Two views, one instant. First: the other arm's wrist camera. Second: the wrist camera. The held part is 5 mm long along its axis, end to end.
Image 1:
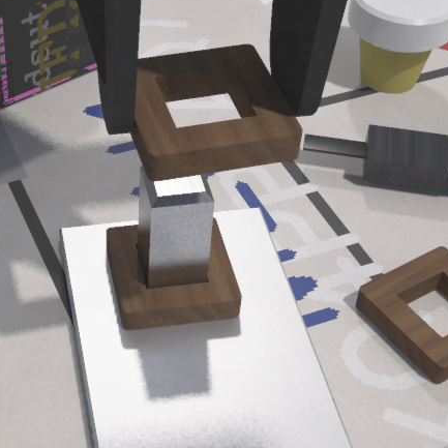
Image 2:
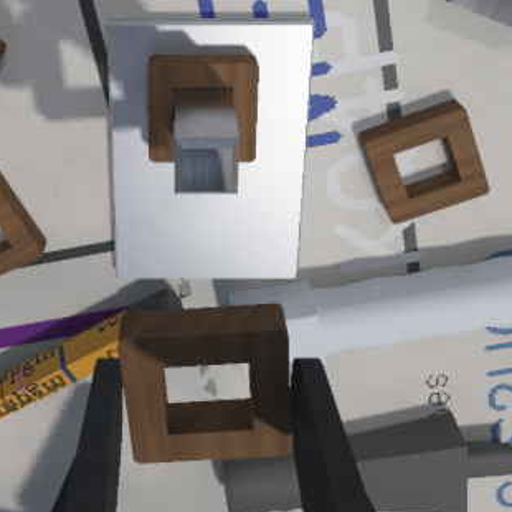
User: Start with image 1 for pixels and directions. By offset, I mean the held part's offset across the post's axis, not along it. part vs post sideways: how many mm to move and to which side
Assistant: 3.6 mm, left
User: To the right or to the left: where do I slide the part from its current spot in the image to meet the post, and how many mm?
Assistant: To the left, 3.6 mm
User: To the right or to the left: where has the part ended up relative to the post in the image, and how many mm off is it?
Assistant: To the right, 3.6 mm
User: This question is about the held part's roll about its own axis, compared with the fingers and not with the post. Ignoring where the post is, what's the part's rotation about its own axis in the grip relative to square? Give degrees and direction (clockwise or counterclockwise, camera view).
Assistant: 4.4° counterclockwise
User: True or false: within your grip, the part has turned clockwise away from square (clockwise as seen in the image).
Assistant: False
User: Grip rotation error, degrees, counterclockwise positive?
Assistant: +4.4°
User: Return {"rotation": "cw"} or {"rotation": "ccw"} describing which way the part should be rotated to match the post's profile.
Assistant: {"rotation": "cw"}
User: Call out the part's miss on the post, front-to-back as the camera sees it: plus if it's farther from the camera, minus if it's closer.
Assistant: -16.7 mm
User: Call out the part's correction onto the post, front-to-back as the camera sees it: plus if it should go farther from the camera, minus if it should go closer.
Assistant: +16.7 mm
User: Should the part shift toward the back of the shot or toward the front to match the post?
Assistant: Toward the back
